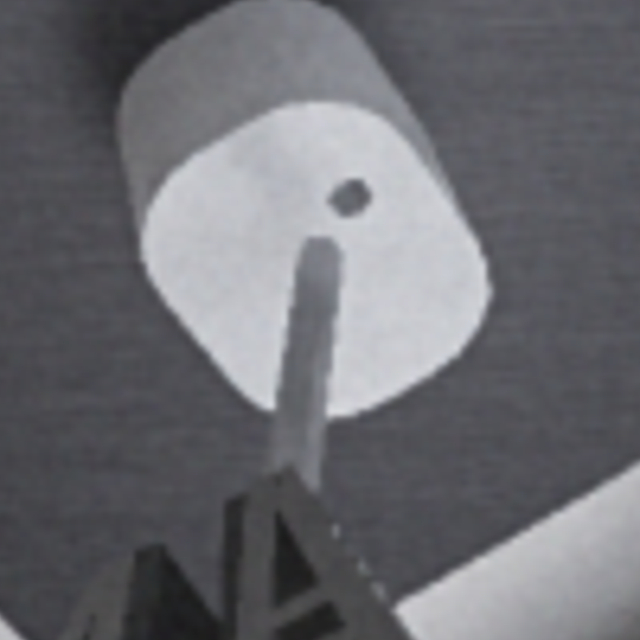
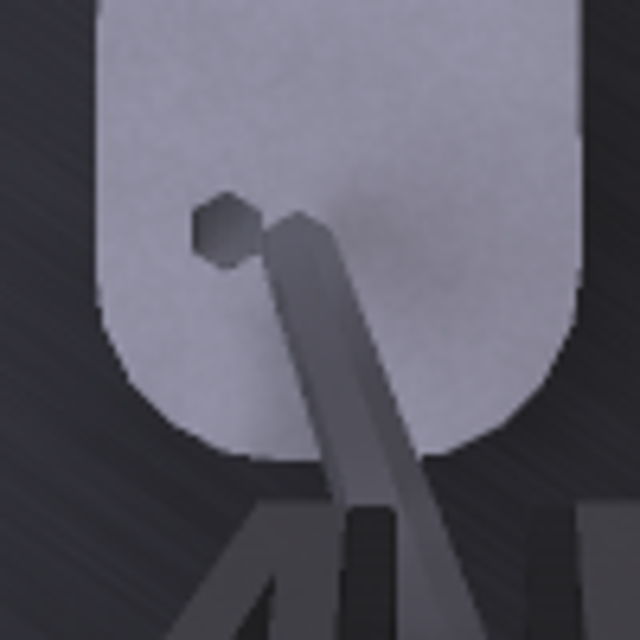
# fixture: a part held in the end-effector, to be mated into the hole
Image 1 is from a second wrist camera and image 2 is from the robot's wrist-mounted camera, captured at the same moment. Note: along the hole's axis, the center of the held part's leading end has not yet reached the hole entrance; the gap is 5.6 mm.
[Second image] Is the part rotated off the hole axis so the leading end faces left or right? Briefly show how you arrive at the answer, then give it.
Leading end at (296, 246)
30 mm back along its center line: (366, 450)
If it were straight, that would be at (264, 290)
The difference has a component of 101.1 px right
At about 22.88 px/mm, that's 101.1 / 22.88 = 4.4 mm
Its tail end leans asin(4.4 / 30) = 8° that way, so its leading end points left
Answer: Left
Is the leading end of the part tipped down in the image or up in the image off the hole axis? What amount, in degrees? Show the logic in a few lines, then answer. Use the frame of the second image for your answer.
Leading end at (296, 246)
30 mm back along its center line: (366, 450)
If it were straight, that would be at (264, 290)
The difference has a component of 162.3 px down in the image
At about 23.26 px/mm, that's 162.3 / 23.26 = 7.0 mm
Its tail end leans asin(7.0 / 30) = 13° that way, so its leading end points up in the image
Answer: 13° up
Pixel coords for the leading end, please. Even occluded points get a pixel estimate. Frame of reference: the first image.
(321, 252)
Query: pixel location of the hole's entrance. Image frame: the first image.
(350, 198)
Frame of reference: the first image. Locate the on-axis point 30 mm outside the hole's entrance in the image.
(428, 398)
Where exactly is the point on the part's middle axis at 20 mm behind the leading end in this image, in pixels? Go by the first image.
(306, 364)
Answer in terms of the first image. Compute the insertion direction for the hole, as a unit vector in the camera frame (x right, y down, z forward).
[-0.16, -0.44, 0.89]
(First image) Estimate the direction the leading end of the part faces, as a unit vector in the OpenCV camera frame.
[0.09, -0.33, 0.94]
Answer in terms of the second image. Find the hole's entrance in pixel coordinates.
(226, 231)
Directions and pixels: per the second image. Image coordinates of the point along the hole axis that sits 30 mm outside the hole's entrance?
(182, 271)
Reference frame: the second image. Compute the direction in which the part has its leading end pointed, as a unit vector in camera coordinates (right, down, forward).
[-0.15, -0.13, 0.98]
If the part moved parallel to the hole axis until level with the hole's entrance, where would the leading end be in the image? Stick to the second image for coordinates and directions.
(301, 239)
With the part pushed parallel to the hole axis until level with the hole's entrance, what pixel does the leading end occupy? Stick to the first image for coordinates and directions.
(309, 218)
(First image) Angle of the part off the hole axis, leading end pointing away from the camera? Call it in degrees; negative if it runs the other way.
11
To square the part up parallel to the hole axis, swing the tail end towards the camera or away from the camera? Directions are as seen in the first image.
Away
